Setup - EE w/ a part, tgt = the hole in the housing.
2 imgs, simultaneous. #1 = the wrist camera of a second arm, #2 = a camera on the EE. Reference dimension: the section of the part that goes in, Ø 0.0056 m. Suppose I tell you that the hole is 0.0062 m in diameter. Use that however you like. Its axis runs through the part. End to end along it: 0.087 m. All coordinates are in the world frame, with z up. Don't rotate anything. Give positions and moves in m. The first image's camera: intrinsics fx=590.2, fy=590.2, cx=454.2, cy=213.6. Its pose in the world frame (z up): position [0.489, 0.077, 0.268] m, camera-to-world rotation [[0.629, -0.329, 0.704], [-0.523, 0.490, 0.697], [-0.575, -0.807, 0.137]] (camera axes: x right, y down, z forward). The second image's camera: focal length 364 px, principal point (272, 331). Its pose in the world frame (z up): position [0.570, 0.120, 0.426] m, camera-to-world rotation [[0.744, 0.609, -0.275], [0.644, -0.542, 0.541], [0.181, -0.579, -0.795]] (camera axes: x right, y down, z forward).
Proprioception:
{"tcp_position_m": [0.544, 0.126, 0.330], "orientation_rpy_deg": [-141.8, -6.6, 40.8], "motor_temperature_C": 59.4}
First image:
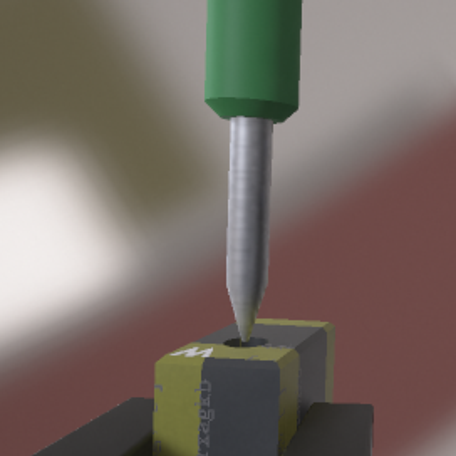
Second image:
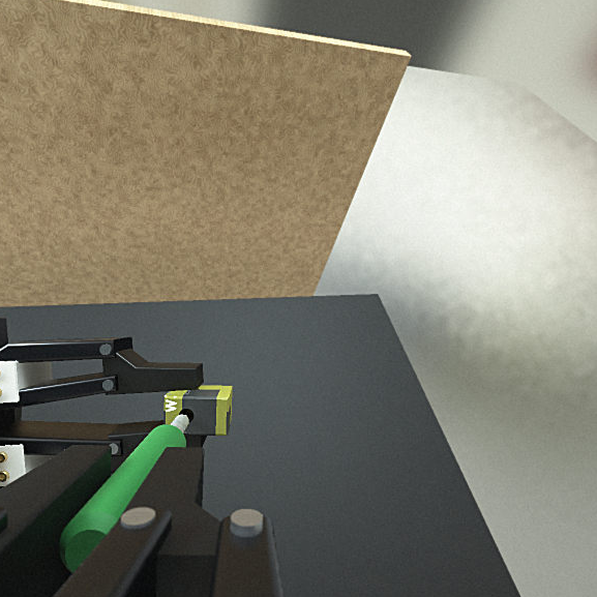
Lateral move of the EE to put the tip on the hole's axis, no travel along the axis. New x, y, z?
[0.544, 0.126, 0.330]
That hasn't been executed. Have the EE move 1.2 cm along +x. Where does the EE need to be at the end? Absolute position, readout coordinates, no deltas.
[0.556, 0.126, 0.330]
